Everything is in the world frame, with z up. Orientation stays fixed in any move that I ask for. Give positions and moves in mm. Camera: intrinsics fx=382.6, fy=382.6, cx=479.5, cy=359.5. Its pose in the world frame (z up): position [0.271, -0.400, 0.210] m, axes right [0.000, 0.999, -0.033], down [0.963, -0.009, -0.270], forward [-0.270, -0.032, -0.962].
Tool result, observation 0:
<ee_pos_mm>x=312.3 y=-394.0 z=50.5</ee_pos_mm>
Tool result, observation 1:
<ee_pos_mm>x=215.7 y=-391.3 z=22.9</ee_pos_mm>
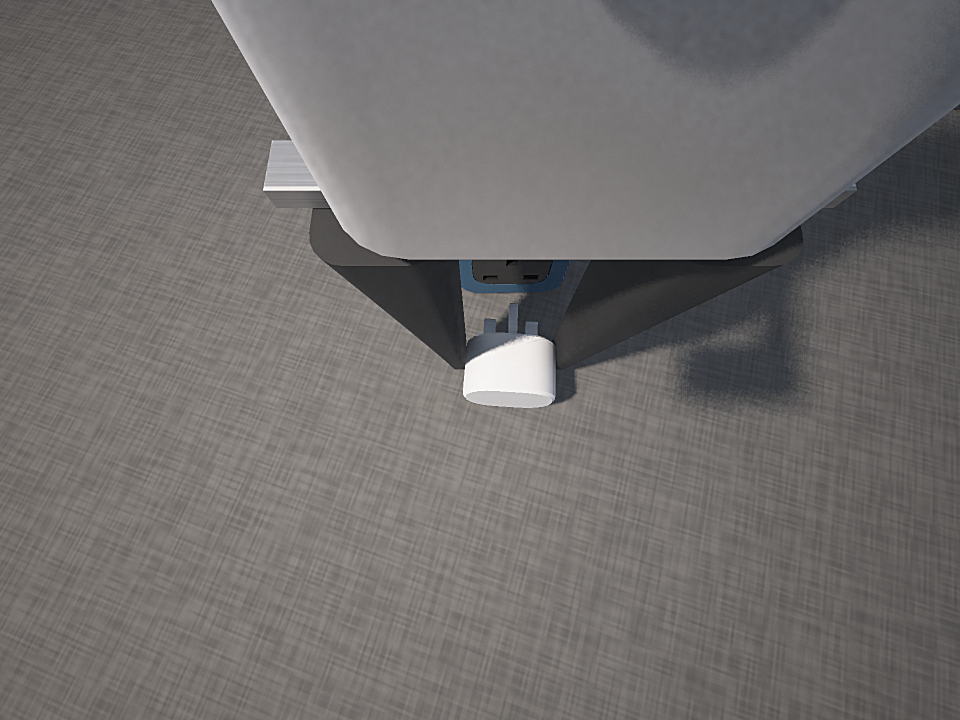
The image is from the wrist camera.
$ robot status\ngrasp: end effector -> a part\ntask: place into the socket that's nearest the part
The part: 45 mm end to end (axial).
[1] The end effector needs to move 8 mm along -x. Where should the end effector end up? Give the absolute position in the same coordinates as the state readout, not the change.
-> x=207.7 y=-391.3 z=22.9

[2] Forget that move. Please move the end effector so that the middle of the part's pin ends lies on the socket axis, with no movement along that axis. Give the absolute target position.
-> x=215.7 y=-391.3 z=25.0
